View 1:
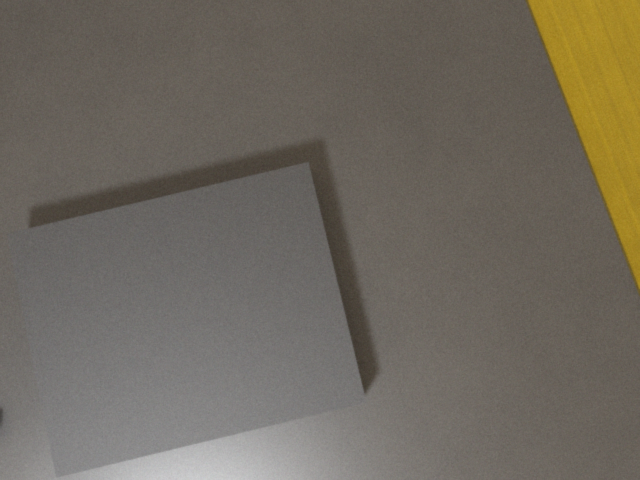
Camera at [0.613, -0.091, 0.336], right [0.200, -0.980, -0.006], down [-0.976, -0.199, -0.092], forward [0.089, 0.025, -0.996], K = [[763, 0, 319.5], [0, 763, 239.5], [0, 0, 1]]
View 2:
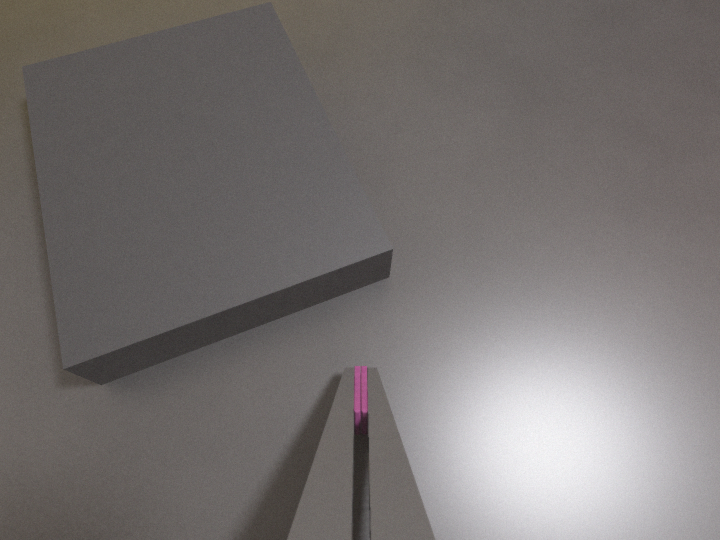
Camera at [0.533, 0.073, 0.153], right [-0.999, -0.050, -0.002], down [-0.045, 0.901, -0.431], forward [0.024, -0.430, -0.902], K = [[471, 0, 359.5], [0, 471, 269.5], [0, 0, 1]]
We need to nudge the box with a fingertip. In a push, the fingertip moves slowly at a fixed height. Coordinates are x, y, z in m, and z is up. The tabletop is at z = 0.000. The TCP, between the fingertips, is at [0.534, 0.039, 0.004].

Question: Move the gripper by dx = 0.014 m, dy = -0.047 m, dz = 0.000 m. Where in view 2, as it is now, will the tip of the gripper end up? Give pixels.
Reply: [329, 244]

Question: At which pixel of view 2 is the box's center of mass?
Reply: [197, 167]

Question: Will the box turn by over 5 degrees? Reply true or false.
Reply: true
